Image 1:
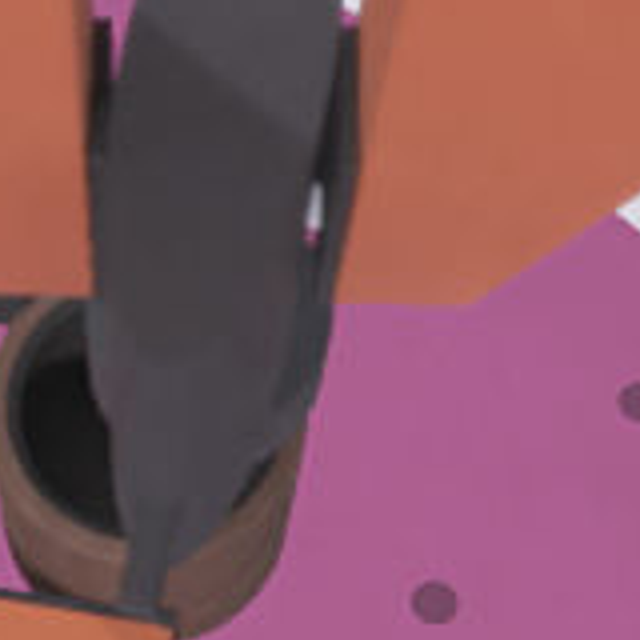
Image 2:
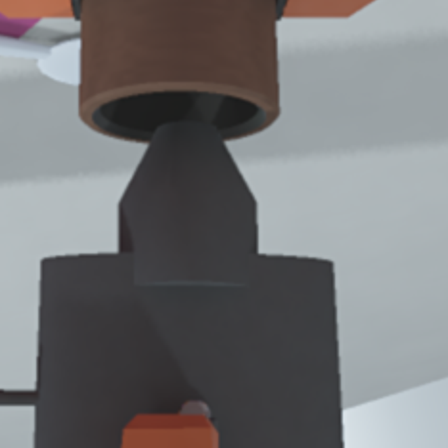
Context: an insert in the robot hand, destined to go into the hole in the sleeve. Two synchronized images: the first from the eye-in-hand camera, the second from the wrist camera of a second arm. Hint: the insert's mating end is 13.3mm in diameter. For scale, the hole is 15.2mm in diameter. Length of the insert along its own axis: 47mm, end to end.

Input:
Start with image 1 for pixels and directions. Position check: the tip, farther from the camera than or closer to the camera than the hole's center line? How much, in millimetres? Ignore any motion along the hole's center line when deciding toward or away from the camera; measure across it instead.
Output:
farther, 0.4 mm
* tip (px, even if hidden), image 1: (203, 399)
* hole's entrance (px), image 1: (146, 404)
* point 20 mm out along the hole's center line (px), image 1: (146, 287)
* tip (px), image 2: (186, 130)
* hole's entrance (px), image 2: (179, 118)
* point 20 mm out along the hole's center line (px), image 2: (180, 332)
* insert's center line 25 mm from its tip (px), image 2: (189, 395)
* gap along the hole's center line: 0.2 mm
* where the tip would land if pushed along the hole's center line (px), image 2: (186, 128)
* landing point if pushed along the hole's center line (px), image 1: (203, 399)
